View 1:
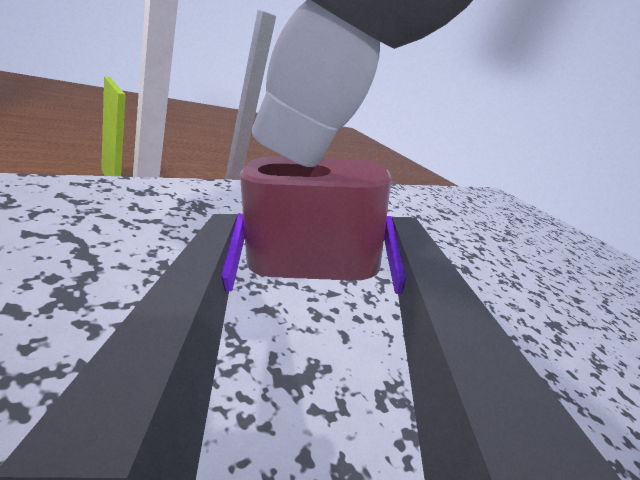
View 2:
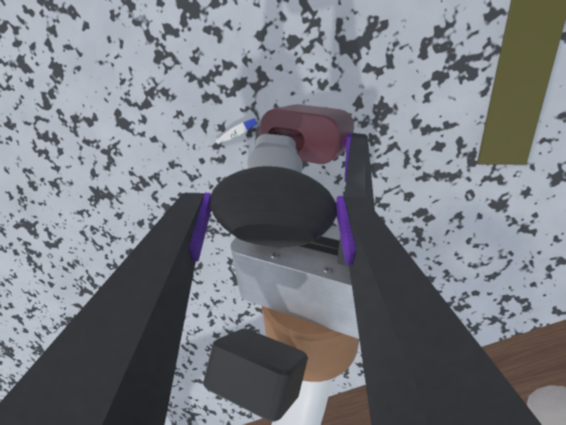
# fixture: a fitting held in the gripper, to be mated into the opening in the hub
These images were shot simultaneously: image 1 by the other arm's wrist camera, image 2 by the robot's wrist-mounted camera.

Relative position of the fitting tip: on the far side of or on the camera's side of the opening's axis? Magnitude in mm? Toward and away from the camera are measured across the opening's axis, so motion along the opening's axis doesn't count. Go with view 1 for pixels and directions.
2 mm to the camera's side
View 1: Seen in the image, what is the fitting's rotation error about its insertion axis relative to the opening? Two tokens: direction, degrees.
clockwise 4
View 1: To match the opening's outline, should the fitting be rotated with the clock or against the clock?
against
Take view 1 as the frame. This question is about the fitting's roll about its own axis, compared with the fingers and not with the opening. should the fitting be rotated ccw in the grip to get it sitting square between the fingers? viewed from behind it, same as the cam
yes
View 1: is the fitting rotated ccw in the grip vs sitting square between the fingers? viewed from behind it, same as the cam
no
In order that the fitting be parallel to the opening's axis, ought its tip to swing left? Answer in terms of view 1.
no
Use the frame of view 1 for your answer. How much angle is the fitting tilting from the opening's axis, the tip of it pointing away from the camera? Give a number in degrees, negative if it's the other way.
12
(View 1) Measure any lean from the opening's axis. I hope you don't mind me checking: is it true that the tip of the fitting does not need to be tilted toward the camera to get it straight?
No
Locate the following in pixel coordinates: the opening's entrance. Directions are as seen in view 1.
(294, 169)
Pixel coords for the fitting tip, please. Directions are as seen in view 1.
(285, 147)
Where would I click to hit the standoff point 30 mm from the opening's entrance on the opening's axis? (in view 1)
(294, 41)
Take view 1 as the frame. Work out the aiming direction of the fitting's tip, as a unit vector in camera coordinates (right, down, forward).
[-0.44, 0.70, 0.56]
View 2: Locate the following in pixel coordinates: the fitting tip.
(275, 145)
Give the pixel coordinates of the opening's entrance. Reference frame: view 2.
(285, 139)
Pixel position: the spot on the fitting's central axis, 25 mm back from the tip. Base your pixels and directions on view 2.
(275, 168)
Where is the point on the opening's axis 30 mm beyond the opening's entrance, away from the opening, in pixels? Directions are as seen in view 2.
(254, 152)
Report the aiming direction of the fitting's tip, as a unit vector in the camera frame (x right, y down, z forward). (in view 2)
[-0.01, -0.55, 0.84]
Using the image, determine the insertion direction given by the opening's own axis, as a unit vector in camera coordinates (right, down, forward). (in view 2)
[0.41, -0.36, 0.84]
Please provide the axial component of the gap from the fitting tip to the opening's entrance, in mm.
6
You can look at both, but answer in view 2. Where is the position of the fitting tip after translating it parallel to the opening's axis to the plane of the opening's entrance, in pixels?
(281, 142)
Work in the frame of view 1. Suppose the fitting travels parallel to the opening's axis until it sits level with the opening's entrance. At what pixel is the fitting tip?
(285, 171)
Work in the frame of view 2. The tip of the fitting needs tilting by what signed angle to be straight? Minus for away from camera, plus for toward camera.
+18°
